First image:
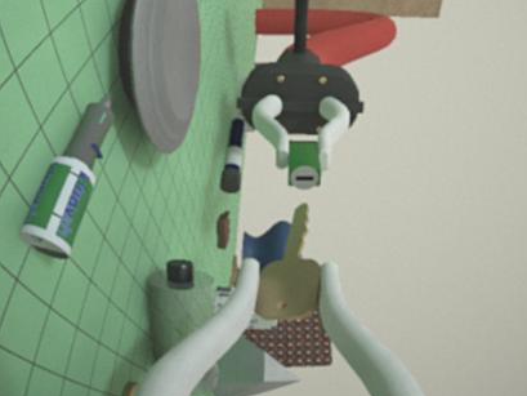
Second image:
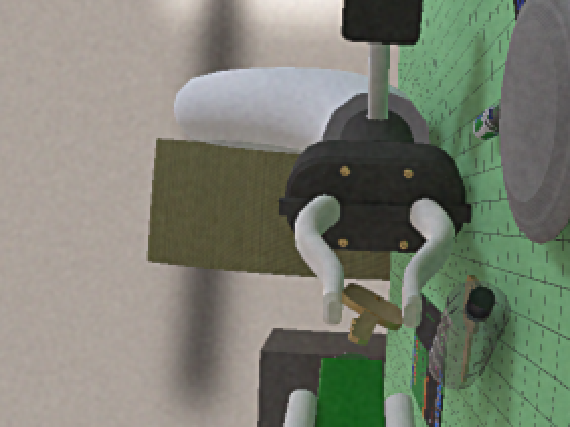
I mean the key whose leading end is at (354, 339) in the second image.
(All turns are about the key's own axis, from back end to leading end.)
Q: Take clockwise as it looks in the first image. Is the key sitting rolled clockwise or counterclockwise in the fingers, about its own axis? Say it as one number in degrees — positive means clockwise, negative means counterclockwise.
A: -26
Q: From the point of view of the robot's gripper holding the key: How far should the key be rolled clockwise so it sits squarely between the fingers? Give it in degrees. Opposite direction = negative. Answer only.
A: 26
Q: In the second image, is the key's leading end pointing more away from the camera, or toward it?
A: Toward
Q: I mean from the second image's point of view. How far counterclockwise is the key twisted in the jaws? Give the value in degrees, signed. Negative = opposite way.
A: -26
